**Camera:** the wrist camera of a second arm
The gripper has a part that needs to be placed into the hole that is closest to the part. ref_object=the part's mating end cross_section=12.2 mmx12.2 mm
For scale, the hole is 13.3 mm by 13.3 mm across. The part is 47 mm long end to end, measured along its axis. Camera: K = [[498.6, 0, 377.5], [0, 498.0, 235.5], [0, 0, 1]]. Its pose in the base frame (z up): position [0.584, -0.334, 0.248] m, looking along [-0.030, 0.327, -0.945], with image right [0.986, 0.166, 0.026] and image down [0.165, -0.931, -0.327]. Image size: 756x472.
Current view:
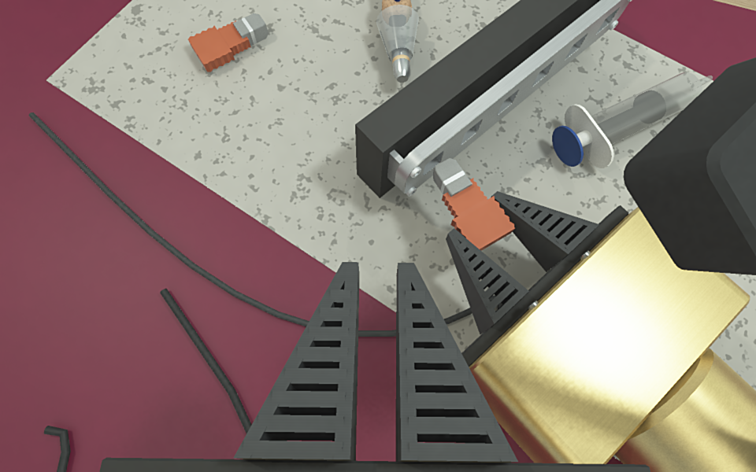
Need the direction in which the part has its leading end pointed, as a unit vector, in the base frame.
[-0.64, 0.77, 0.00]
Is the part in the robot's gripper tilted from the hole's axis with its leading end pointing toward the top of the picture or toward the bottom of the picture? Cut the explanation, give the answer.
up
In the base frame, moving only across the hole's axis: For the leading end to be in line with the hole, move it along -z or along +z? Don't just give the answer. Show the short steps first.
Move toward the bottom of the picture ≈ 2.0 mm, along [-0.57, -0.71, -0.42]
Move to the far side ≈ 3.9 mm, along [0.26, 0.33, -0.91]
z: 2.0 × -0.42 + 3.9 × -0.91 = -4.4 mm
So: -z
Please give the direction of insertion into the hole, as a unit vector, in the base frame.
[-0.78, 0.63, 0.00]
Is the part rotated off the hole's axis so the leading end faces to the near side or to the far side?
far side
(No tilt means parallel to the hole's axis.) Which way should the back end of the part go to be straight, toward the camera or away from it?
Away from the camera, by 5°.
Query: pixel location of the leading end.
(441, 166)
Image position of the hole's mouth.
(433, 163)
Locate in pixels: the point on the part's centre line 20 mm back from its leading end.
(463, 197)
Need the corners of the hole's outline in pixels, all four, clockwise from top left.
(425, 165), (444, 150), (440, 162), (422, 176)
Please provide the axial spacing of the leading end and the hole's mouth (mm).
5.0 mm
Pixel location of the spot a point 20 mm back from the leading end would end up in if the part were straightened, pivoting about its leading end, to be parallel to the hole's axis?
(469, 193)
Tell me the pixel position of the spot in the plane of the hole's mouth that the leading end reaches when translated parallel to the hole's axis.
(434, 159)
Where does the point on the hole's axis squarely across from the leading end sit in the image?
(439, 170)
